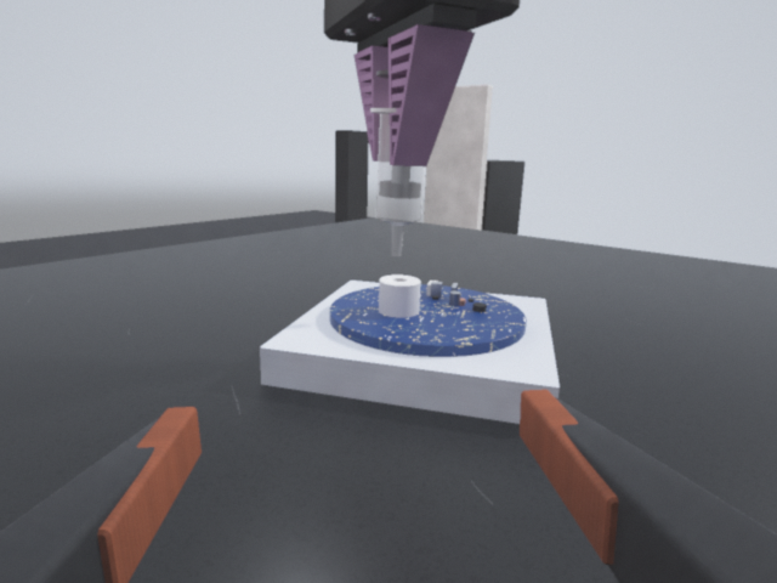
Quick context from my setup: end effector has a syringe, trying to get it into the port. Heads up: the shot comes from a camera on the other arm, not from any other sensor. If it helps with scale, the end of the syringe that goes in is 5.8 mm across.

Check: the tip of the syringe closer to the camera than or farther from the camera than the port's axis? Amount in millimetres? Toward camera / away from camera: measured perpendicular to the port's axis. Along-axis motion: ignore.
Unclear from this view: probably between 3.0 mm closer and 8.0 mm farther. A closer look or another angle would help.

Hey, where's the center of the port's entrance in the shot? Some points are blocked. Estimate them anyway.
(399, 279)

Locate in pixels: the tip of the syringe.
(396, 255)

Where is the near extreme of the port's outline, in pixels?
(399, 281)

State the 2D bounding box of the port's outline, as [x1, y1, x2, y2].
[392, 278, 407, 281]

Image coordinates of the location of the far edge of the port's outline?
(400, 278)

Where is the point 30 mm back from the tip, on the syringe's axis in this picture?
(400, 190)

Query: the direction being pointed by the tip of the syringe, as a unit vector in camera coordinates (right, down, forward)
[-0.05, 0.95, 0.30]

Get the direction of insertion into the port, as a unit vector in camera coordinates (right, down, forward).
[-0.03, 0.96, 0.27]

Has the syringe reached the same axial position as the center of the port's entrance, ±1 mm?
no

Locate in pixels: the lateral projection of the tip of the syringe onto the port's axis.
(400, 256)

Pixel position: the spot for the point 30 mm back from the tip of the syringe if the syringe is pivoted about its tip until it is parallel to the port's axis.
(398, 190)

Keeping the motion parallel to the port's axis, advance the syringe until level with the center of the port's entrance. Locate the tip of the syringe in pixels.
(395, 278)
